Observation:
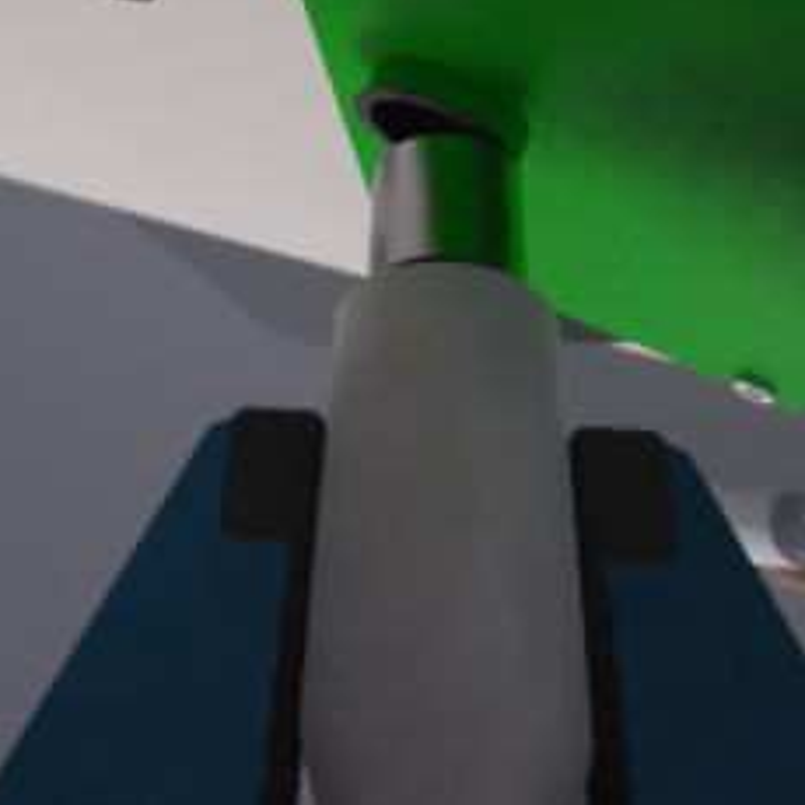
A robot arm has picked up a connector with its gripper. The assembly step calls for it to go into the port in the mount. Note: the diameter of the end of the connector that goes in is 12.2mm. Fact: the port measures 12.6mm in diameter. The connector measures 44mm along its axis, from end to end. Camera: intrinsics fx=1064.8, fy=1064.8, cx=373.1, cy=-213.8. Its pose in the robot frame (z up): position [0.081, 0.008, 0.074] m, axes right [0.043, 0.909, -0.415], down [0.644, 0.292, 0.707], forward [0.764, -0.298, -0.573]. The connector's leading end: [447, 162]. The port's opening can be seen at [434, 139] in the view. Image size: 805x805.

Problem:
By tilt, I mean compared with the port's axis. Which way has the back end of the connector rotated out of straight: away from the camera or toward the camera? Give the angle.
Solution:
Toward the camera, 19°
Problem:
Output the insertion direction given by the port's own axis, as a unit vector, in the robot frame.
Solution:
[0.00, 0.00, -1.00]
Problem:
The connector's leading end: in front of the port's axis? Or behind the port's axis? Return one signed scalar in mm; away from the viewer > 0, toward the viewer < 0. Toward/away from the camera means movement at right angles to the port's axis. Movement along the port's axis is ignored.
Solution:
-2.0
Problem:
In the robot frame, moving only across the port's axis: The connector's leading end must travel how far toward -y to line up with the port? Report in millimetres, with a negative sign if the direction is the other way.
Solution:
2.0
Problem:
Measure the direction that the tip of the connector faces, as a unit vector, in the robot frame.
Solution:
[0.27, -0.35, -0.90]
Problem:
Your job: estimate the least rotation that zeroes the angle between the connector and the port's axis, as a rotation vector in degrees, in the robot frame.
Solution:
[21, 16, 0]
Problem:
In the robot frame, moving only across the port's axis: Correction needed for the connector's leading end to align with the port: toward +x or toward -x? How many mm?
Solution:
+x, 1.8 mm
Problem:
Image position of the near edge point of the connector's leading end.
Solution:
[455, 130]
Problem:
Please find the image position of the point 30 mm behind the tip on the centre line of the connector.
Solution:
[445, 583]
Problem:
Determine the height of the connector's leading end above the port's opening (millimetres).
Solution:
2.0 mm
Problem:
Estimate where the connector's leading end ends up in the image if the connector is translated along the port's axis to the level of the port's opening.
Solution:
[456, 140]
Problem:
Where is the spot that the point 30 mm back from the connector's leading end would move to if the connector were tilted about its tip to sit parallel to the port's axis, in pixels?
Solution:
[281, 563]
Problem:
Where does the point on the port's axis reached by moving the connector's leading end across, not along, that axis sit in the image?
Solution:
[425, 160]
